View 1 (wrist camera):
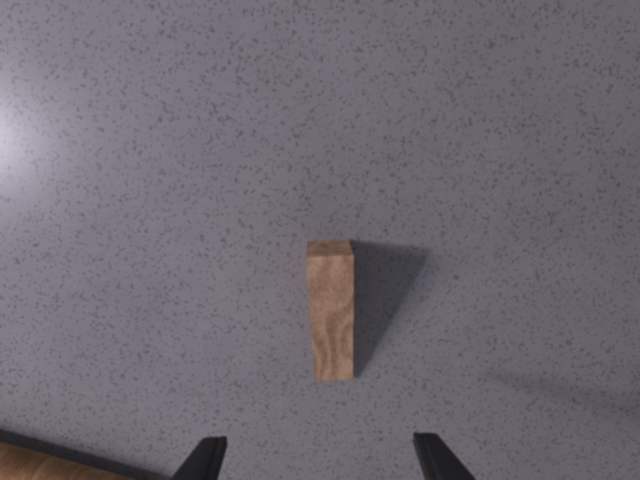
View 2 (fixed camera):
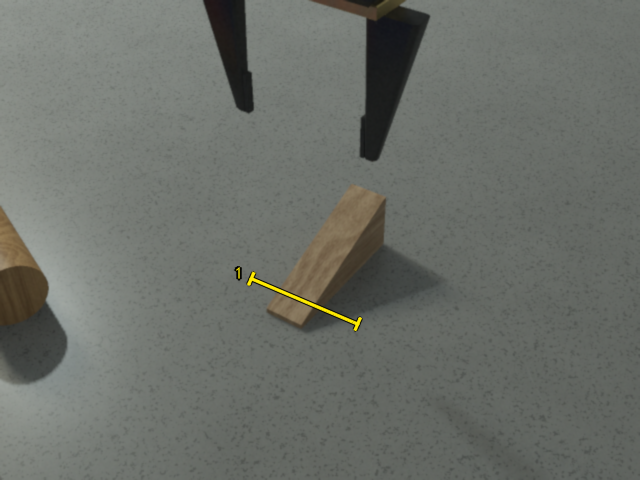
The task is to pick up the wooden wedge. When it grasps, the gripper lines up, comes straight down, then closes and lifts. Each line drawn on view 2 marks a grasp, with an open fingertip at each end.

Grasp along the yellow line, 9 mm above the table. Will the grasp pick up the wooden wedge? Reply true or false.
false

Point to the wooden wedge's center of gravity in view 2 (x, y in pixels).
(339, 249)
